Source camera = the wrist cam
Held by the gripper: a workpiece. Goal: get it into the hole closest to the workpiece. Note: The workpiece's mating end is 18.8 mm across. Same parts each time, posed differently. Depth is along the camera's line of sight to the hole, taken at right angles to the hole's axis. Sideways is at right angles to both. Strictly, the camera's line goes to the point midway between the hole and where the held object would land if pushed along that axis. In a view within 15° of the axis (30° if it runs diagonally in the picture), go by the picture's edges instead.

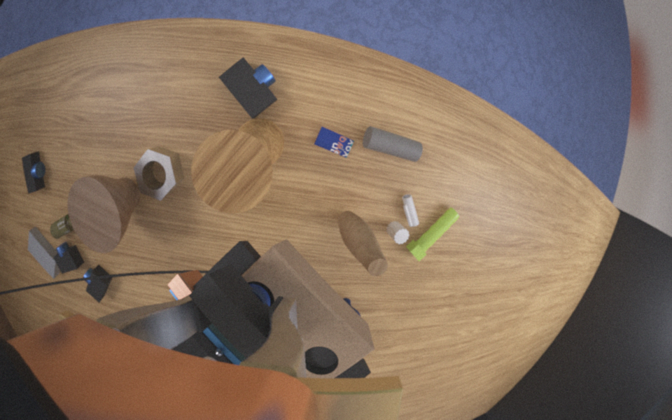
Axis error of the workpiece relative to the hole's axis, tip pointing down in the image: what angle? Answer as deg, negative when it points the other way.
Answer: 0
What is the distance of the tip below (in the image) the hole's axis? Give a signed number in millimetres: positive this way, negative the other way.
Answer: -0.6
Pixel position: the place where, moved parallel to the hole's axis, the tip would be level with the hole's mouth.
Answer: (255, 298)

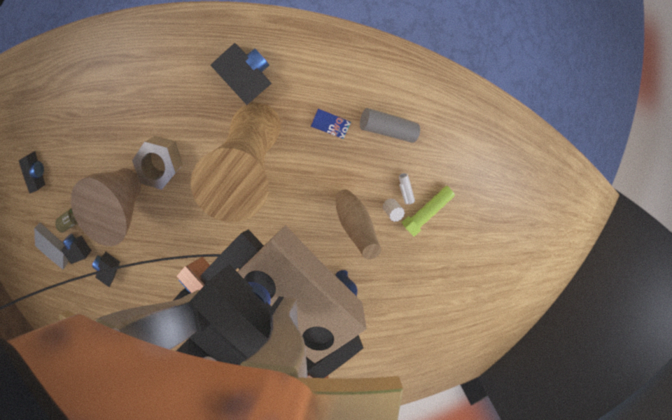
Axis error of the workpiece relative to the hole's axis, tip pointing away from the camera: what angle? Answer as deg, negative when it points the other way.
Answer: 4
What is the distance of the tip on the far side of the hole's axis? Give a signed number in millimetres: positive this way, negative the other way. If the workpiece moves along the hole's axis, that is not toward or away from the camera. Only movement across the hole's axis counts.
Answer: -3.1
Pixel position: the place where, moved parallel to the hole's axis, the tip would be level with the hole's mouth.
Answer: (263, 284)

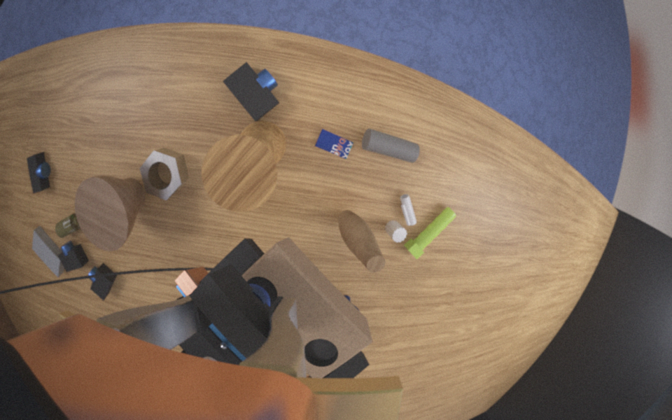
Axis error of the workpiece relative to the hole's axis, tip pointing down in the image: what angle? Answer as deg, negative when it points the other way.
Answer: 0
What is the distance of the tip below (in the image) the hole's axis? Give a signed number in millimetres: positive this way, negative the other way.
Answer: 0.0
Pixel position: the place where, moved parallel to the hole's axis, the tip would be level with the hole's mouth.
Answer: (260, 293)

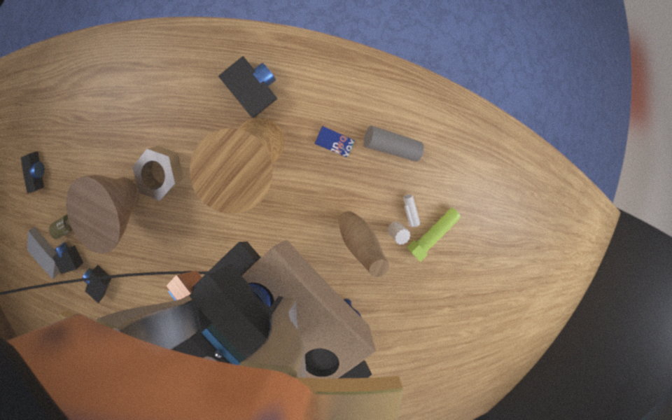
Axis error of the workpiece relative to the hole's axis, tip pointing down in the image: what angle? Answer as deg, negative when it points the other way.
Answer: 0
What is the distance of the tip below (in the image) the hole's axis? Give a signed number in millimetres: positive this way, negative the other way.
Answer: -0.7
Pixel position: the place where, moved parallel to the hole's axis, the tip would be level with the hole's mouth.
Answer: (254, 299)

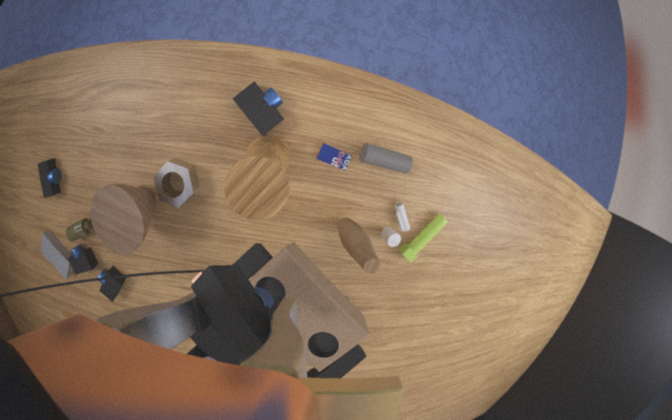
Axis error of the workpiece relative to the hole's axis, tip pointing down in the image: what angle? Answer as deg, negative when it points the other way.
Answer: 8
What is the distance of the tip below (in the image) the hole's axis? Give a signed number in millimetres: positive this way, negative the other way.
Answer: -1.9
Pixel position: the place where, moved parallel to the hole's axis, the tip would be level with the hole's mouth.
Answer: (273, 289)

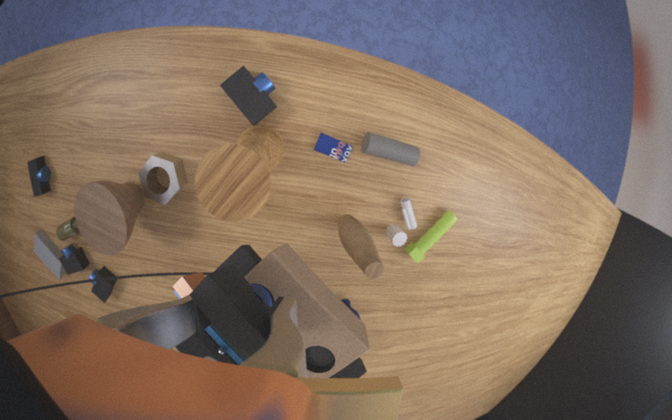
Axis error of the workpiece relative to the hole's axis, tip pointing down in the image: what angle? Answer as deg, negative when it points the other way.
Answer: 0
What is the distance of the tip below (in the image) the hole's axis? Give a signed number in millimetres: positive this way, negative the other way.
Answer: -3.9
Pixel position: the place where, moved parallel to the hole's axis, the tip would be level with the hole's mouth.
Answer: (261, 294)

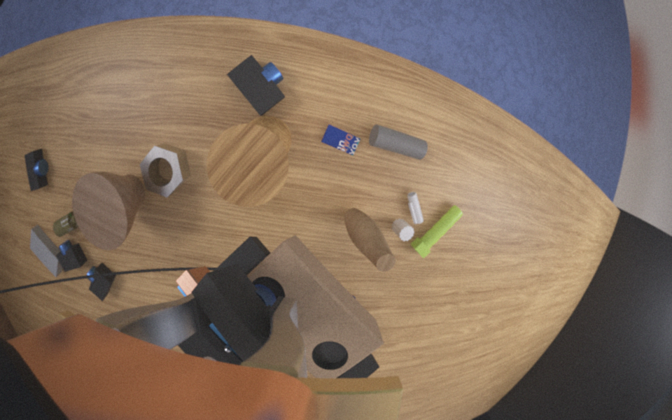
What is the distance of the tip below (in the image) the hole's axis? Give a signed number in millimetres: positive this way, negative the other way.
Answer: 1.9
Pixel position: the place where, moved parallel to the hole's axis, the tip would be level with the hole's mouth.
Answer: (264, 297)

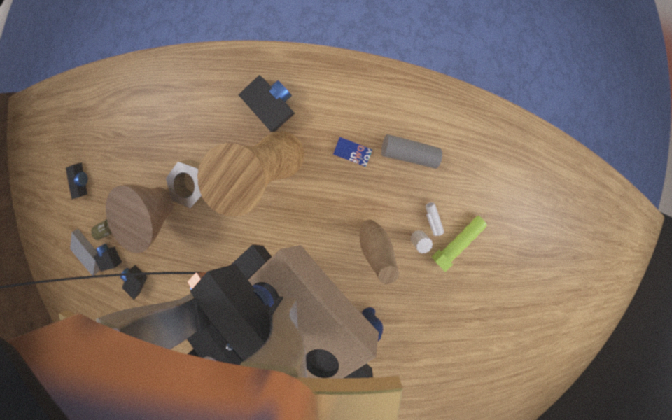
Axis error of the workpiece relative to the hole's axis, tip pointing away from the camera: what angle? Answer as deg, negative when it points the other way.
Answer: 3
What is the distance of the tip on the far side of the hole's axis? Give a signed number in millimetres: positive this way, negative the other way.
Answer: -3.8
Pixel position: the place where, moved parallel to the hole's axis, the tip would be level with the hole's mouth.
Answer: (268, 295)
